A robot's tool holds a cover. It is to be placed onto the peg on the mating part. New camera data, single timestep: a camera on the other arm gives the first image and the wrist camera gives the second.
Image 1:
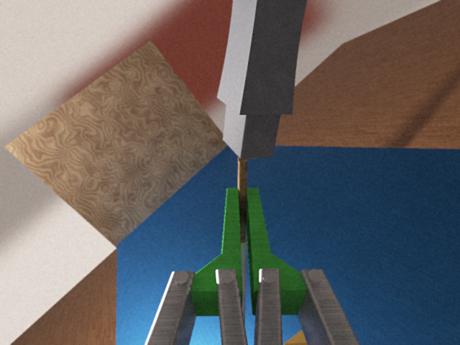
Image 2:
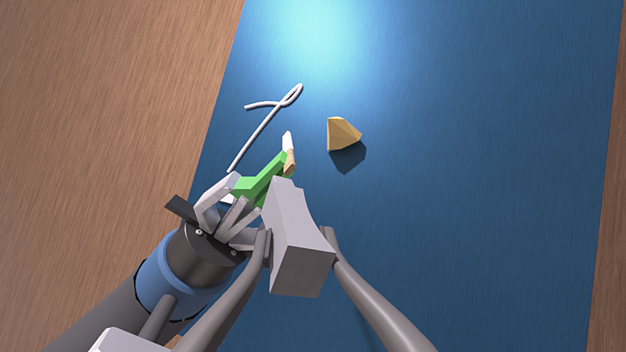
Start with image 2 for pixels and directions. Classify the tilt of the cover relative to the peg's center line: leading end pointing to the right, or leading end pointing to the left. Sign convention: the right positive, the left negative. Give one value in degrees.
-8
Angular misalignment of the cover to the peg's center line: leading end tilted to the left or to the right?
left
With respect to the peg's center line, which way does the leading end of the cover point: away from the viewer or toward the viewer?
toward
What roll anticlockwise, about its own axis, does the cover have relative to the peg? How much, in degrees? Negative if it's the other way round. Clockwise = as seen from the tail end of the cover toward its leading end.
21
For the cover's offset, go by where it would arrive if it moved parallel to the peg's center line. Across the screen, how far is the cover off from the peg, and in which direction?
7.6 mm to the left
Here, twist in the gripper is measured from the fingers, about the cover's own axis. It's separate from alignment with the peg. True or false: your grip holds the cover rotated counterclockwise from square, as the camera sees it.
False
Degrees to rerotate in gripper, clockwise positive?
-21°
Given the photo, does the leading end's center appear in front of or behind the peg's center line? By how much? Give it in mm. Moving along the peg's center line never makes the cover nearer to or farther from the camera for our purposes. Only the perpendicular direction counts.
10.2 mm behind
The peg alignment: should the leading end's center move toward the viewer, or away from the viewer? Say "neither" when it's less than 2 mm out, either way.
toward
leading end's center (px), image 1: (246, 148)
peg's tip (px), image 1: (242, 156)
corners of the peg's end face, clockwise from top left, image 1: (238, 151), (246, 151), (247, 161), (238, 162)
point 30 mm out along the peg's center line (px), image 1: (243, 86)
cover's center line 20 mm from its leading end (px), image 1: (254, 94)
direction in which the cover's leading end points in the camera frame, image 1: [-0.11, 0.88, 0.46]
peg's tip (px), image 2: (289, 170)
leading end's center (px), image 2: (278, 190)
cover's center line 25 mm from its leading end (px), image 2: (283, 208)
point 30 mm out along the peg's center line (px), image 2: (291, 186)
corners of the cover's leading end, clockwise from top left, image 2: (273, 174), (292, 179), (283, 205), (264, 201)
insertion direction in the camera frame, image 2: [-0.11, -0.33, 0.94]
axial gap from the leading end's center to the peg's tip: 10.4 mm
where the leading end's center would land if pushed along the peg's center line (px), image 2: (278, 184)
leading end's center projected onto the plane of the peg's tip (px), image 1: (246, 171)
